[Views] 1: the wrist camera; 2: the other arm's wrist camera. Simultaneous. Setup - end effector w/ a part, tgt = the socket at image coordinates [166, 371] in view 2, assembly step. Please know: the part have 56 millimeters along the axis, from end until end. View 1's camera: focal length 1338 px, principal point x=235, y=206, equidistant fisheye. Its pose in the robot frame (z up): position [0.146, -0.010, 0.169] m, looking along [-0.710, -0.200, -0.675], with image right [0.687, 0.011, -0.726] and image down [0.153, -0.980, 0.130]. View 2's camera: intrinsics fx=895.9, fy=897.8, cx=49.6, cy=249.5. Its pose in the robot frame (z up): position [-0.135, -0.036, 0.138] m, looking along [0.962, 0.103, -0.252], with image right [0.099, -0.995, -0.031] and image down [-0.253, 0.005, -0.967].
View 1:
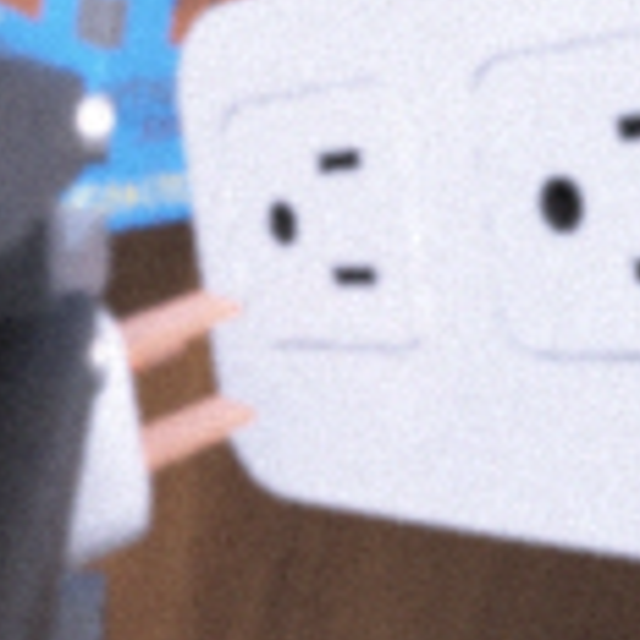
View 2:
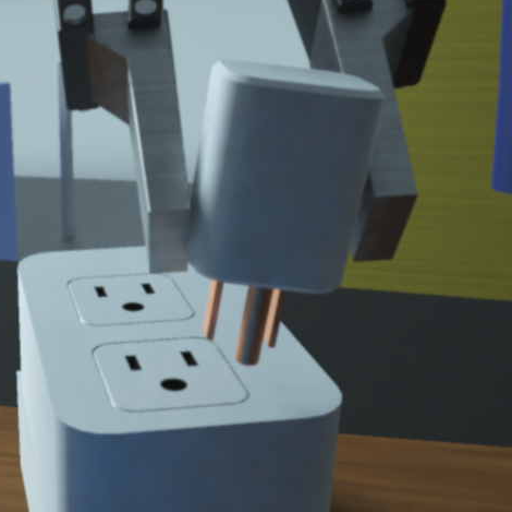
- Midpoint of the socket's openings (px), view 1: x=316, y=221
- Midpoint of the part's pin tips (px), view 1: x=204, y=346
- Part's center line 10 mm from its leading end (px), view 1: x=133, y=374
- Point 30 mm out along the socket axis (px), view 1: x=83, y=264
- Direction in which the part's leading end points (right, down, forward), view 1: [0.76, -0.26, 0.59]
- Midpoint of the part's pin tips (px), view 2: x=241, y=349
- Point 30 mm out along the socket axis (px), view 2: x=170, y=240
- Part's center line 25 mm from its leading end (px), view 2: x=264, y=232
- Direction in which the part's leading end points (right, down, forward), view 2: [-0.11, 0.94, 0.33]
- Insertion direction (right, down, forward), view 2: [0.02, 0.94, 0.35]
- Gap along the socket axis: 9.7 mm
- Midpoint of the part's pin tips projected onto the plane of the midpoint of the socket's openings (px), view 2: x=239, y=391
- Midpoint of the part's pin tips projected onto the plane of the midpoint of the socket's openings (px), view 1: x=270, y=329
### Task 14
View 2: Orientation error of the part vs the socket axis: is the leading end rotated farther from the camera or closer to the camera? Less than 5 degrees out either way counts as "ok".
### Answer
ok
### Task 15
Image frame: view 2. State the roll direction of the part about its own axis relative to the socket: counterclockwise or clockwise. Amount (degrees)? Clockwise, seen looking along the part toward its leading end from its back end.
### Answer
10 degrees clockwise
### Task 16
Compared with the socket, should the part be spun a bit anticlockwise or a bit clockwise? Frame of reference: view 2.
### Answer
anticlockwise
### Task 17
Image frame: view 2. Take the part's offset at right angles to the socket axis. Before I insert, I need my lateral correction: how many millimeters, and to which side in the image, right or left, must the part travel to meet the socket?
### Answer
15.2 mm, left
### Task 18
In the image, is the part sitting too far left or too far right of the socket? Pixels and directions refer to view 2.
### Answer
Right
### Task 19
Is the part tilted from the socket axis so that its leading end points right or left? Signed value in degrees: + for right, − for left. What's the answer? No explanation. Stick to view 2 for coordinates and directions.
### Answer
-7
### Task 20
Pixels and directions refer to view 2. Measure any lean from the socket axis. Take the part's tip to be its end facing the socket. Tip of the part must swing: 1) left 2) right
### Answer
2
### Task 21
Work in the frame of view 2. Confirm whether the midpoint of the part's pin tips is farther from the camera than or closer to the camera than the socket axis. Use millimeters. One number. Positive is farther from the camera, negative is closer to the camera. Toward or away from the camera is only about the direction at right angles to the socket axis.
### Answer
-6.6
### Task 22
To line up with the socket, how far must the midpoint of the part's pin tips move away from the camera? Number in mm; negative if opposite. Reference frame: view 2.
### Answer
6.6
